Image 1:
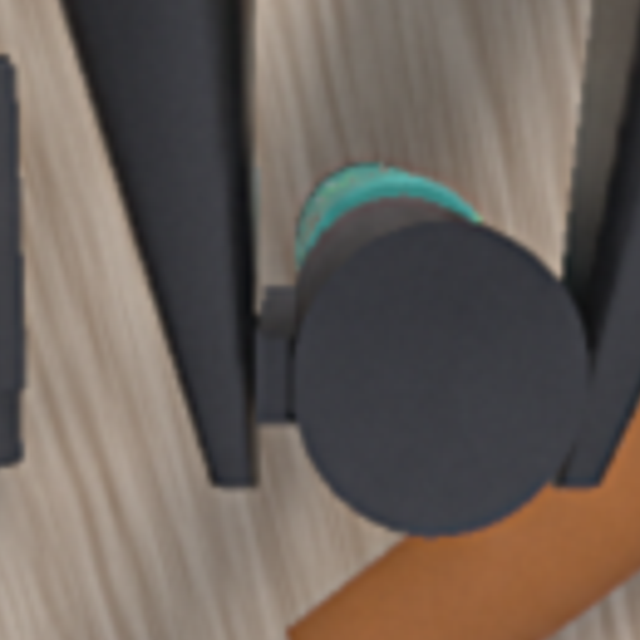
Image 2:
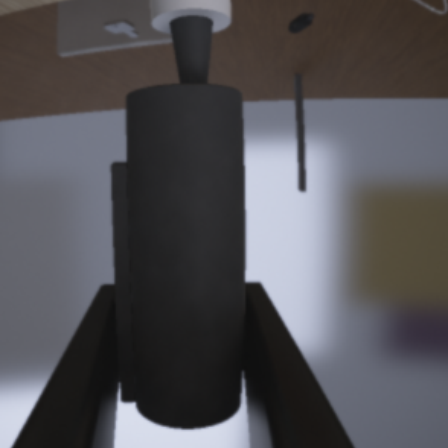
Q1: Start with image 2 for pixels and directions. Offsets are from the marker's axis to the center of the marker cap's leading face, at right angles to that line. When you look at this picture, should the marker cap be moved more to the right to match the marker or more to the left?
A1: right

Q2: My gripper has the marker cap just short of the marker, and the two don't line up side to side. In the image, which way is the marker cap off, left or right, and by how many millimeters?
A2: Left, 1.7 mm
